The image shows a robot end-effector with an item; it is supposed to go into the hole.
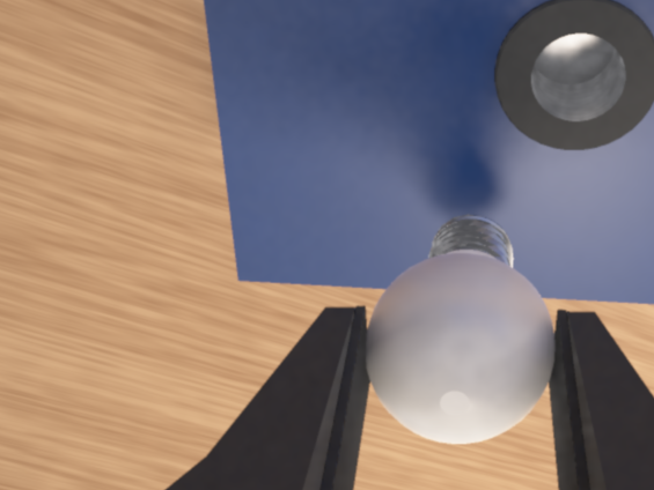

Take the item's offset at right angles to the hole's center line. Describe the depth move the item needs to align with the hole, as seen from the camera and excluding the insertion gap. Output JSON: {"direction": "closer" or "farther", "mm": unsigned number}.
{"direction": "closer", "mm": 26.1}

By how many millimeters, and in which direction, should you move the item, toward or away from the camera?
26.1 mm toward the camera

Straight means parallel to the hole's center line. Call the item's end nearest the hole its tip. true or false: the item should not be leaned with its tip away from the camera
true

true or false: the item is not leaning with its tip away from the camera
false

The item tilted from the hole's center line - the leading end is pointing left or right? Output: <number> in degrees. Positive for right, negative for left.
1

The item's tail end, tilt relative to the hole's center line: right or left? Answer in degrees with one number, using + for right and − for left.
-1
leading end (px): (472, 250)
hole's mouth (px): (578, 79)
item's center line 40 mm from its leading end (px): (456, 390)
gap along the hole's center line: 9.2 mm
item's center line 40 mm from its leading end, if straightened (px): (466, 435)
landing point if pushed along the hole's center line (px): (473, 219)
